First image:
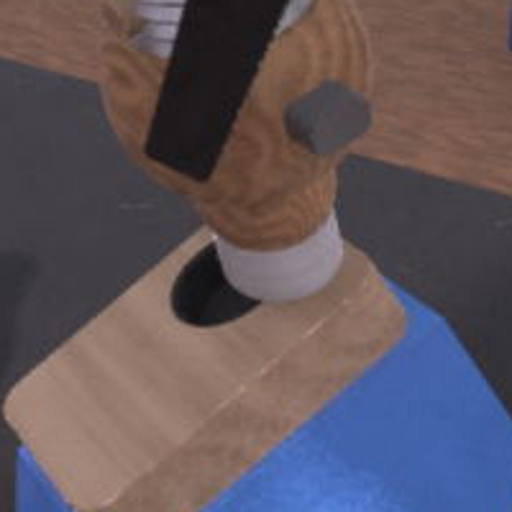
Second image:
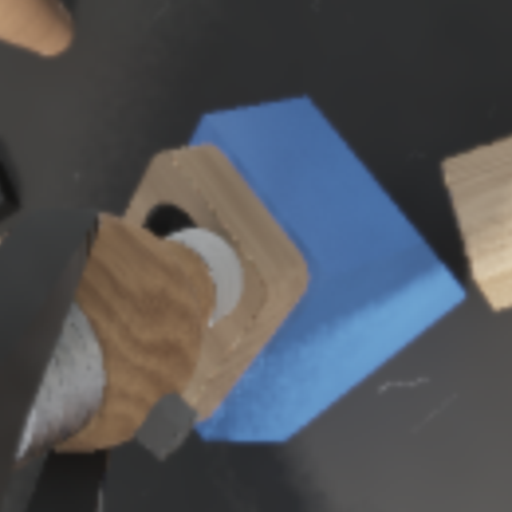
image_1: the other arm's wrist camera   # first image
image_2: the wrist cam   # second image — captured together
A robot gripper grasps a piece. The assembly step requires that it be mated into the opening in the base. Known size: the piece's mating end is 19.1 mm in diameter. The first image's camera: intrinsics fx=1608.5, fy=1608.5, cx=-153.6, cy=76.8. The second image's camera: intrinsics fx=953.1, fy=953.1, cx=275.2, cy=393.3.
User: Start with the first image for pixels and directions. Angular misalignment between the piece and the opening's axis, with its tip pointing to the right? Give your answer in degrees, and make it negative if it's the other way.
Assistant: -15
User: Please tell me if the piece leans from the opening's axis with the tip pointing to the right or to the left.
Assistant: Left
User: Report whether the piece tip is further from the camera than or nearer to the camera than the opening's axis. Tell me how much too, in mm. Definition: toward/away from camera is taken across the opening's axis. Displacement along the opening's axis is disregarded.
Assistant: Nearer, 9.2 mm
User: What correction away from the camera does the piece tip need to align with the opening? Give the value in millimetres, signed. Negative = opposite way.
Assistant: 9.2
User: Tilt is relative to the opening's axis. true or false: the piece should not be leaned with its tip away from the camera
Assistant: true
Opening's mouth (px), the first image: [227, 277]
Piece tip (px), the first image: [282, 260]
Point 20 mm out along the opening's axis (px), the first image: [167, 196]
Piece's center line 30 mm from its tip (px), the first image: [246, 120]
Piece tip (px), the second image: [203, 274]
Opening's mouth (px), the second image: [174, 254]
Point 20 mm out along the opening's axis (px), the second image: [97, 276]
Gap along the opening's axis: 3.3 mm
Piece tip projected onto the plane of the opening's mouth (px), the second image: [215, 270]
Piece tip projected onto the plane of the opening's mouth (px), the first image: [292, 274]
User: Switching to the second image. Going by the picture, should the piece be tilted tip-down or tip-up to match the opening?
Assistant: tip-down
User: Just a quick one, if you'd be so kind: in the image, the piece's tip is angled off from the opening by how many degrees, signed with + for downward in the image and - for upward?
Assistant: -4°
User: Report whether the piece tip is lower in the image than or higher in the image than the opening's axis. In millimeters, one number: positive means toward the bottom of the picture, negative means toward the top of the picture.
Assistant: 5.8
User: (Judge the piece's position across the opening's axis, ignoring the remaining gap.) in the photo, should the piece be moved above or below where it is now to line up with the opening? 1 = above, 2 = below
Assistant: 1
